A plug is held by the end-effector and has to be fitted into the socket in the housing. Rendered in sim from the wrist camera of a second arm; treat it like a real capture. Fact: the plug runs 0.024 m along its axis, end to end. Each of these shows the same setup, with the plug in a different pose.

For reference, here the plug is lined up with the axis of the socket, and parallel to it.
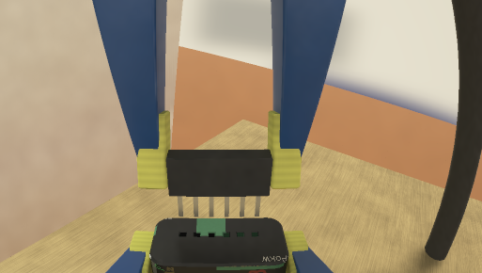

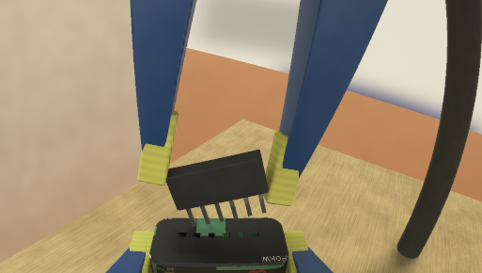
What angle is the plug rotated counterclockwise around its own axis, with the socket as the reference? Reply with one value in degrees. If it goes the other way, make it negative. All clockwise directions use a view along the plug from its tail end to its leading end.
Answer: 0

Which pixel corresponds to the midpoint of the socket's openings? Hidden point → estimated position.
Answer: [218, 234]

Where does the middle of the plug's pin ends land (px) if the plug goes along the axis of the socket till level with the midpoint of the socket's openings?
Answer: [228, 225]

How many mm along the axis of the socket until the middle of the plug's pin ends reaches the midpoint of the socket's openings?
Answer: 3.4 mm

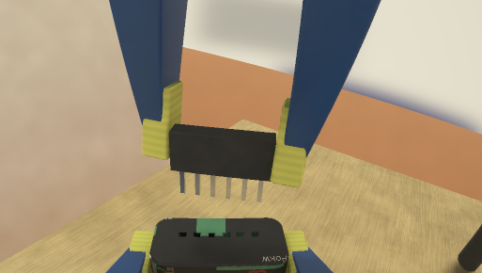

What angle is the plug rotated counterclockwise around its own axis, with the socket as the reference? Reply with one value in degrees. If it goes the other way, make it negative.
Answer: -10

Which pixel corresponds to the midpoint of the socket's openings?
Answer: [218, 234]

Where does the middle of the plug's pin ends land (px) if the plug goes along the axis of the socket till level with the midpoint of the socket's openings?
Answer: [220, 230]

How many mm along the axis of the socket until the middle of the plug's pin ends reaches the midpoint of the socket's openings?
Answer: 15.4 mm

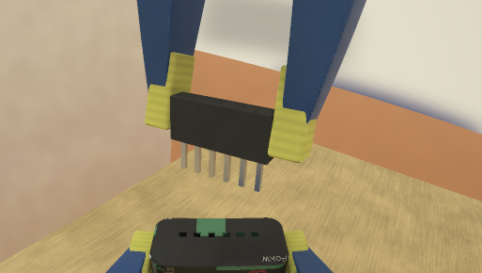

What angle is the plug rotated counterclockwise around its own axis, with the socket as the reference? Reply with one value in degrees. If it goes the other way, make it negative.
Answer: -30

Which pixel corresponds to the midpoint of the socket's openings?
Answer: [218, 234]

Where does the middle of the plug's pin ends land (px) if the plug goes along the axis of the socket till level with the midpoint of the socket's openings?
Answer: [218, 240]

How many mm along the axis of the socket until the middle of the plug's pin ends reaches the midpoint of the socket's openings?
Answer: 25.9 mm

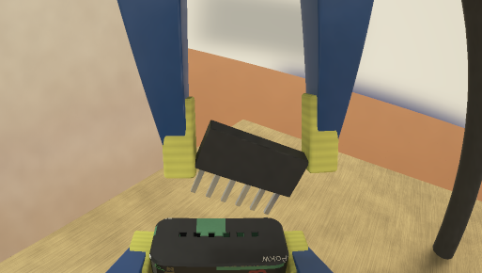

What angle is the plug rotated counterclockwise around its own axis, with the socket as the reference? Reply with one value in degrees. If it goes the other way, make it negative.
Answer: 0

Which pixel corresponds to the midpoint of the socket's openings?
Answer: [218, 234]

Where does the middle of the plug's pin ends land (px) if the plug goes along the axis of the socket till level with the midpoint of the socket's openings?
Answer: [229, 237]

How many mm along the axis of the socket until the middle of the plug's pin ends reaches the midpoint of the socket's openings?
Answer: 15.4 mm

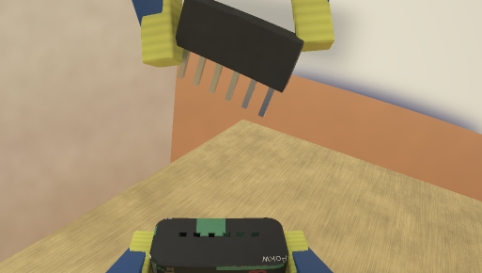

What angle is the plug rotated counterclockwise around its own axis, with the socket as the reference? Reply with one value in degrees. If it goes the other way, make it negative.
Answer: -23

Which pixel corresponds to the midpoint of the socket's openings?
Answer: [218, 234]

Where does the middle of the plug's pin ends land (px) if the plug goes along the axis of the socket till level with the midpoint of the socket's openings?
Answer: [219, 234]

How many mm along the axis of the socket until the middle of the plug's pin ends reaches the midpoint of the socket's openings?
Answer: 51.1 mm

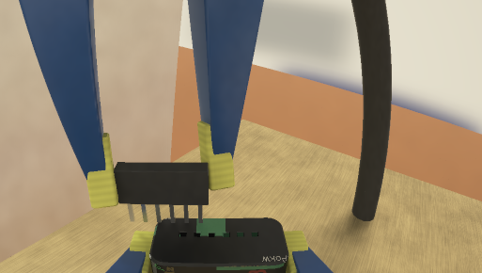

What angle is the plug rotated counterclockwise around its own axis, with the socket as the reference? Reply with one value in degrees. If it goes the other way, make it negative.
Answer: 1

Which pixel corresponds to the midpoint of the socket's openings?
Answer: [218, 234]

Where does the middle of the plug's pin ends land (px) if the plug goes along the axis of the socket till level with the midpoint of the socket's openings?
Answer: [166, 222]

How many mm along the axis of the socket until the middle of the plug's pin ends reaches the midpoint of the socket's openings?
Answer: 0.3 mm

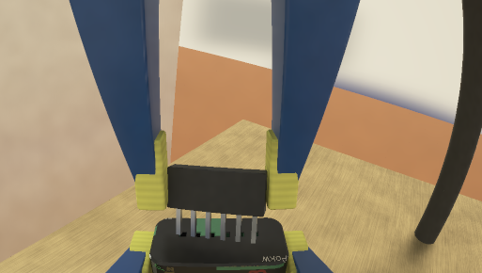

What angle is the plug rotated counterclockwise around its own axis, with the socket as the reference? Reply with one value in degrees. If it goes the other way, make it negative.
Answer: -14

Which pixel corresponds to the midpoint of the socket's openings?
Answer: [218, 234]

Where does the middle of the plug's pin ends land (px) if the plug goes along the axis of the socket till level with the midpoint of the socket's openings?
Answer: [215, 245]

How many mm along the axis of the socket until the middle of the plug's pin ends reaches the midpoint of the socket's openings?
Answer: 3.5 mm
